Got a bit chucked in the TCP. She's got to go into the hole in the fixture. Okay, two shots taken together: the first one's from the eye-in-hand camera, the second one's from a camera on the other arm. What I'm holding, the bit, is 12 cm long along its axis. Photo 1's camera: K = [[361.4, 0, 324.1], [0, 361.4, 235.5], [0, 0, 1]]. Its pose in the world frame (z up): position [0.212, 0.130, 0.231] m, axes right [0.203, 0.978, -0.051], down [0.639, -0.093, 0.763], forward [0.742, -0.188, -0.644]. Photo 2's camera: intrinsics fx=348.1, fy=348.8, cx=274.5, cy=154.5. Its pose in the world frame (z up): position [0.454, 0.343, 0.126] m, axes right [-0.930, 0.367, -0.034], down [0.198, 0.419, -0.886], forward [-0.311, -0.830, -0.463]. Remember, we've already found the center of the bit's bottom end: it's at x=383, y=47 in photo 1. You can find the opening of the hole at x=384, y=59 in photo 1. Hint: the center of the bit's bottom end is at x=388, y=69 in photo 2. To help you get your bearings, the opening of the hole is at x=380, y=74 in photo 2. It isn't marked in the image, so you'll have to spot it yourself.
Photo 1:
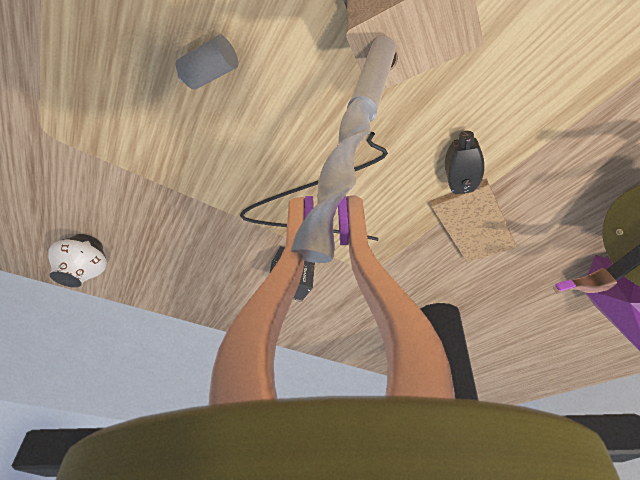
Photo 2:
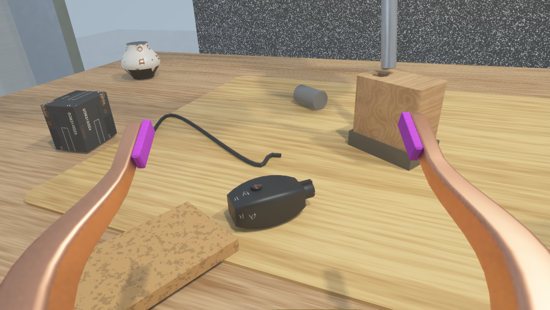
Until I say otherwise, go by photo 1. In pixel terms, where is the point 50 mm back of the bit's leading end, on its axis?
x=363, y=106
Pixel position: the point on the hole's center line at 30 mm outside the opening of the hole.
x=388, y=92
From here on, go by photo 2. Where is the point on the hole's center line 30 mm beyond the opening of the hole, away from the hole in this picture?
x=384, y=31
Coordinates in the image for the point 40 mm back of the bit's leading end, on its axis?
x=389, y=11
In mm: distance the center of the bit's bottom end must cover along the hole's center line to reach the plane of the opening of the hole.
3.3 mm
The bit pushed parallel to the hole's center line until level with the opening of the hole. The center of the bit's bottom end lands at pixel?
x=387, y=73
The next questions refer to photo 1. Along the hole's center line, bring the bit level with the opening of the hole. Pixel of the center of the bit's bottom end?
x=383, y=44
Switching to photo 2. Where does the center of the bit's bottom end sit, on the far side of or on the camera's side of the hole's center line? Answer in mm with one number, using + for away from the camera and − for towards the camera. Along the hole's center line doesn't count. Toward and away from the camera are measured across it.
4.0
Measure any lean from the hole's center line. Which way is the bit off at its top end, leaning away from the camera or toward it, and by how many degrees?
Away from the camera, 10.1°
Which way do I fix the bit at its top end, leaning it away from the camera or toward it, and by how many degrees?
Toward the camera, 10.1°
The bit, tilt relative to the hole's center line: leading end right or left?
Right
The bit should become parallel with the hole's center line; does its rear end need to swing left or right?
Right
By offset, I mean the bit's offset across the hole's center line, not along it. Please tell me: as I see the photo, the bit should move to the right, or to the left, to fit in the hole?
To the left
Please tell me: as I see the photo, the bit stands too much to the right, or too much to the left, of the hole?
Too much to the right
